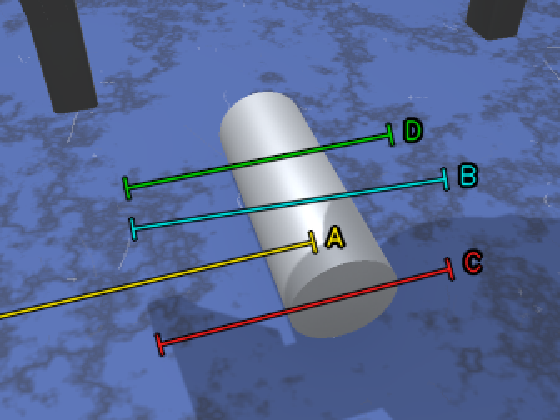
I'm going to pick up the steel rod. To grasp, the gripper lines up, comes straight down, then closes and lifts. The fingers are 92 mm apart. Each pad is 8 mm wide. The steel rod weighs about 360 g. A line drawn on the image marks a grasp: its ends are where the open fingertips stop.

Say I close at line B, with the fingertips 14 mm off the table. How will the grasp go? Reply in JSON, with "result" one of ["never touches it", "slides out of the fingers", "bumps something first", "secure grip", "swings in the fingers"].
{"result": "secure grip"}
